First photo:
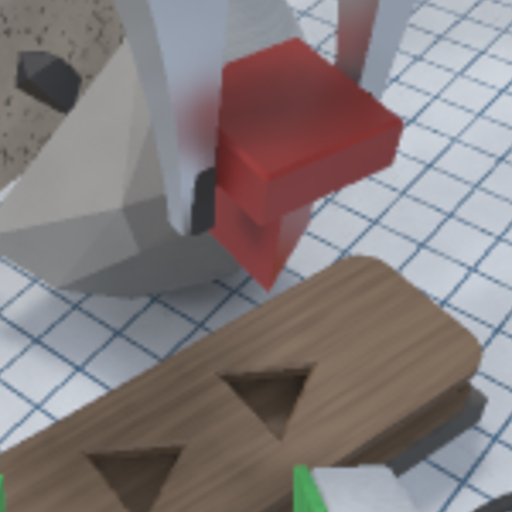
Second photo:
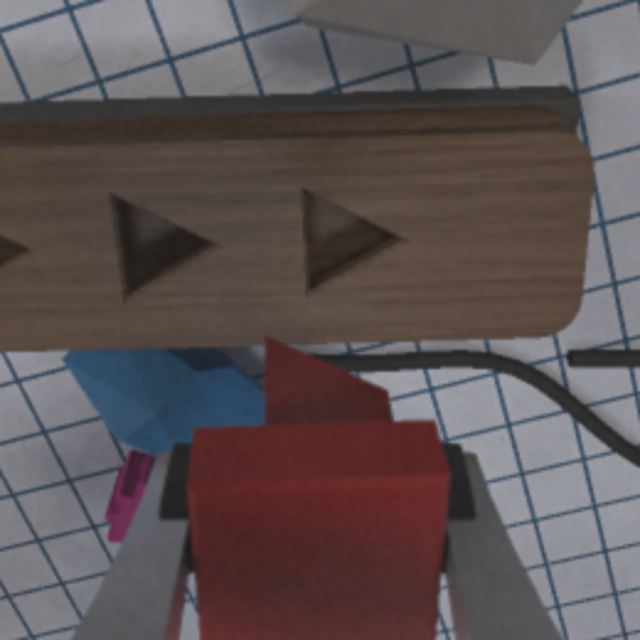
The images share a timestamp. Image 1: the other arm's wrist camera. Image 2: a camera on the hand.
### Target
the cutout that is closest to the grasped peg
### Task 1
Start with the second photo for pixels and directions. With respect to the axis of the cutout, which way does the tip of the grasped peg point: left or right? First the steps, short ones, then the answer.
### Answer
Tip at [306, 392]
30 mm back along its center line: [315, 520]
If it were straight, that would be at [304, 514]
The difference has a component of 10.9 px right
At about 6.85 px/mm, that's 10.9 / 6.85 = 1.6 mm
Its tail end leans asin(1.6 / 30) = 3° that way, so its tip points left
So: Left

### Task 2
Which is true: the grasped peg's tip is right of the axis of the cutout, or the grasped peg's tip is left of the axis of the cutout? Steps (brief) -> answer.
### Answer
Tip at [306, 392], cutout at [339, 242]
Gap along the axis ≈ 60.8 mm
Pushed straight in, it lands at [309, 243]
Its miss has a component of 30.2 px left
Scale that way ≈ 4.15 px/mm
Offset = 30.2 / 4.15 = 7.3 mm
So: Left

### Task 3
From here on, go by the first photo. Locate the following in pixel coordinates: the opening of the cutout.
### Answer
[270, 390]

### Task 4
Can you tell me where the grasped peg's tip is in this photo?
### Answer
[260, 246]

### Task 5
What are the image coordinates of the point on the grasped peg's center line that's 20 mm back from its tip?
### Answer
[270, 180]

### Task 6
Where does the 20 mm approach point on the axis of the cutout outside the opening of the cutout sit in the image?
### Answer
[275, 345]

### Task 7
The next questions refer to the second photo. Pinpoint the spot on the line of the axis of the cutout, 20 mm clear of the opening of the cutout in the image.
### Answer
[341, 282]

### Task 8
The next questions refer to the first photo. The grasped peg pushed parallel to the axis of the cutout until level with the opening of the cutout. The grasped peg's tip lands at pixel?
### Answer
[250, 402]
